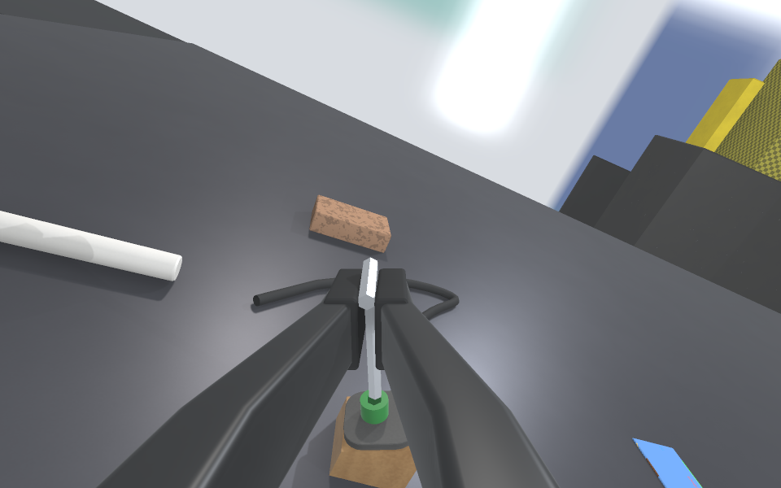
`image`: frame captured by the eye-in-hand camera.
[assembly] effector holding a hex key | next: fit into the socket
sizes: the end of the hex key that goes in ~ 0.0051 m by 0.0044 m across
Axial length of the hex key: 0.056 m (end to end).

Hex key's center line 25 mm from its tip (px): (373, 340)
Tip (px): (375, 394)
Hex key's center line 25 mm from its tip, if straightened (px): (373, 340)
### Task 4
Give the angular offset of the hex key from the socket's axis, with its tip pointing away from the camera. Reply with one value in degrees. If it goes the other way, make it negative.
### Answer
0
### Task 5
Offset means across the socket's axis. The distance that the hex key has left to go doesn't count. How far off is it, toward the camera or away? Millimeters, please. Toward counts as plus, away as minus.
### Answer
+3 mm
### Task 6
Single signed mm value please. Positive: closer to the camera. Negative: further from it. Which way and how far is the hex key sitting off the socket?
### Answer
3
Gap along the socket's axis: 5 mm
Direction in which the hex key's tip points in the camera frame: [0.01, 0.90, 0.44]
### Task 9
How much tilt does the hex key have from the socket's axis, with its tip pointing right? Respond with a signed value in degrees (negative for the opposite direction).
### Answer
0
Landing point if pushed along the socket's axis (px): (375, 405)
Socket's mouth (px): (374, 399)
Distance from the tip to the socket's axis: 3 mm
